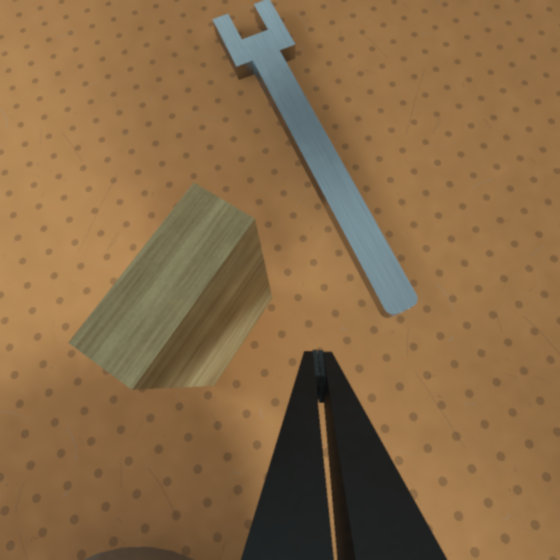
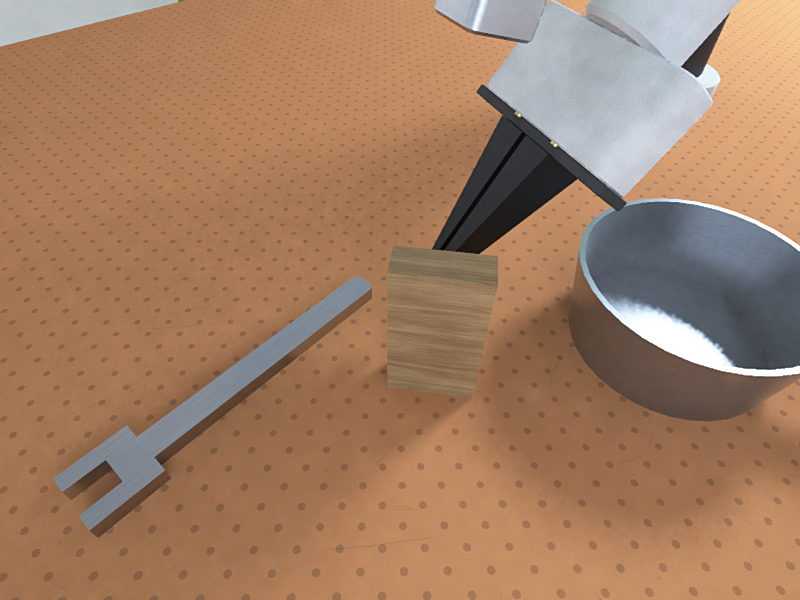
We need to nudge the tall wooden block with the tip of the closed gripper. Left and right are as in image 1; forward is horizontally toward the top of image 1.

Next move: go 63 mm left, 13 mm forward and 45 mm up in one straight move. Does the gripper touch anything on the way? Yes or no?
Yes
